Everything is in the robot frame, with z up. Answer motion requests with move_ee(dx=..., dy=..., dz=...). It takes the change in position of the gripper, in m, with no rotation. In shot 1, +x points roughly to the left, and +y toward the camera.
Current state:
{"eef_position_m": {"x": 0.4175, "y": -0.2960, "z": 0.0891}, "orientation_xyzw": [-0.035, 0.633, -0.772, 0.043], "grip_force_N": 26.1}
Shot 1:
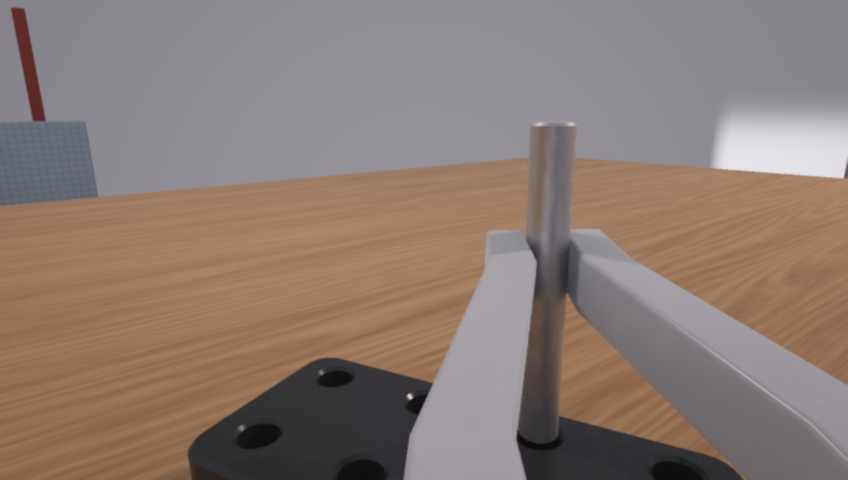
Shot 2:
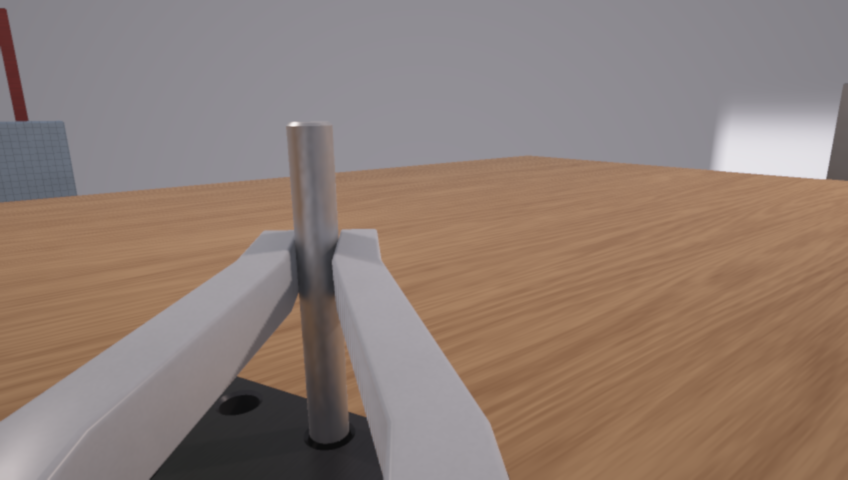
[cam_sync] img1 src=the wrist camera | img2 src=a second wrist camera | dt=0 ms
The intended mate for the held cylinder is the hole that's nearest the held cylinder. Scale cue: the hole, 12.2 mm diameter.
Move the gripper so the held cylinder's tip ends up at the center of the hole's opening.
move_ee(dx=0.0000, dy=0.0000, dz=-0.0002)
